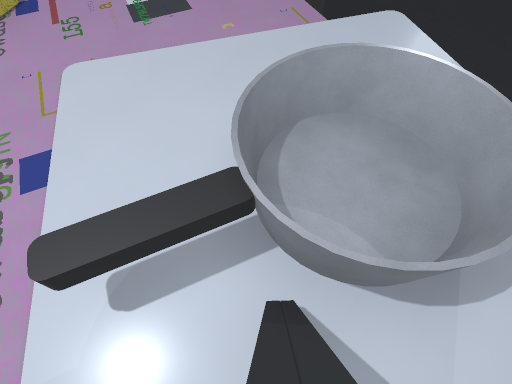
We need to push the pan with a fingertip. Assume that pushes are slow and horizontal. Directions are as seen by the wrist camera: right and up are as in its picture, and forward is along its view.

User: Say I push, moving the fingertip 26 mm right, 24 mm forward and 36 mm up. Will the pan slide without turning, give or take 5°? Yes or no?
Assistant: Yes
